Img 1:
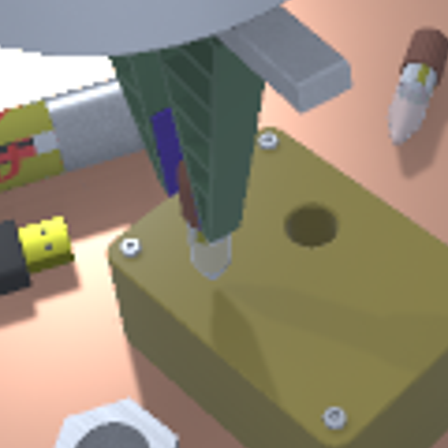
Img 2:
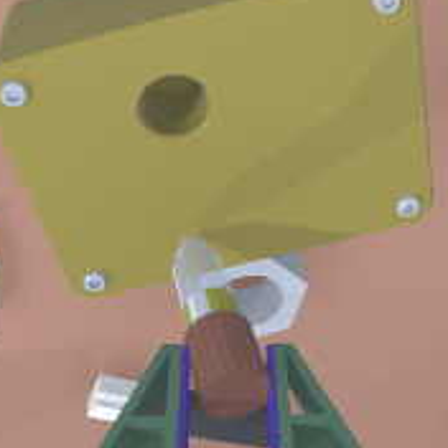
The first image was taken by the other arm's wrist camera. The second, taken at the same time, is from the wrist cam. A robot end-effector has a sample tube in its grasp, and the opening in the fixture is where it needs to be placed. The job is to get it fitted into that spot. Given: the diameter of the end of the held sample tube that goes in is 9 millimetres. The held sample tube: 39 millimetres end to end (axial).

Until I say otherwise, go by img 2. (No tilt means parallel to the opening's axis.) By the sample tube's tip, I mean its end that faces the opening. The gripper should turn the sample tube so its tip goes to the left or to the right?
So the tip goes to the right.
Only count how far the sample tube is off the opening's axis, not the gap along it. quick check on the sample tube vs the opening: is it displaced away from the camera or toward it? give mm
away from the camera, 26.8 mm
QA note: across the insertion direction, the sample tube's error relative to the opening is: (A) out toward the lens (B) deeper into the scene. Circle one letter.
B
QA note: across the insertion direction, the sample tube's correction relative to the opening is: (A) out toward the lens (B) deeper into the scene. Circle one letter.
A
